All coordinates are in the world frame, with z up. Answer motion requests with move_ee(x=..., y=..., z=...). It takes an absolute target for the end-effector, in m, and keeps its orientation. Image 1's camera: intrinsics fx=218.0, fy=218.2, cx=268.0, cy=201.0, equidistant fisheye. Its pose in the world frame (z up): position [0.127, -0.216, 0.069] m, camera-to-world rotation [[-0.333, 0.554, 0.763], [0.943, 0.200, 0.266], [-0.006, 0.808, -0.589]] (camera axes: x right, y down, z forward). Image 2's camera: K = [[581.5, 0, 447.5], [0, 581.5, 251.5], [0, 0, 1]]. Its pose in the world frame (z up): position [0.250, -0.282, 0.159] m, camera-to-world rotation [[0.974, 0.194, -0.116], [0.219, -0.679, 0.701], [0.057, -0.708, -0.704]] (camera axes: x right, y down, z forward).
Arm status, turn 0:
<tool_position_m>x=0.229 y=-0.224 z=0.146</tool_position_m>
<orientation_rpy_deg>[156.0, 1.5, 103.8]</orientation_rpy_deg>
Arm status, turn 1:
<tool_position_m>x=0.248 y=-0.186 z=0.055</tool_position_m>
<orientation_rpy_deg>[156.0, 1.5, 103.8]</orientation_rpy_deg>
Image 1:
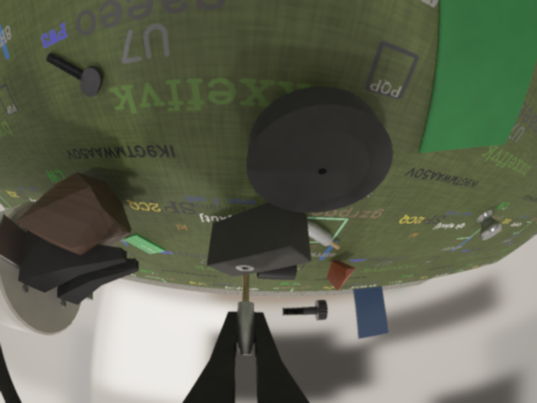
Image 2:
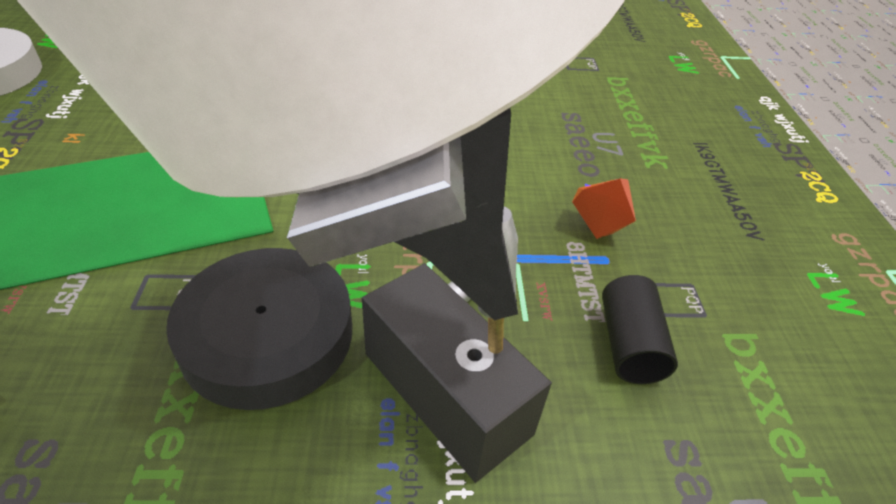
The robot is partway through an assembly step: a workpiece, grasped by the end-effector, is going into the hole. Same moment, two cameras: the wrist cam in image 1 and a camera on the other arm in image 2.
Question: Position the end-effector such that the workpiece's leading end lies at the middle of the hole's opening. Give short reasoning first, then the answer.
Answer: Now at x=0.248 y=-0.186 z=0.055
Move by x=-0.005 y=-0.002 z=-0.002
x: 0.248 - 0.005 = 0.243
y: -0.186 - 0.002 = -0.188
z: 0.055 - 0.002 = 0.053
Answer: move_ee(x=0.243, y=-0.188, z=0.053)
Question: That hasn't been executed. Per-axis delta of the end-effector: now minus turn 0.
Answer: x=0.019 y=0.038 z=-0.091
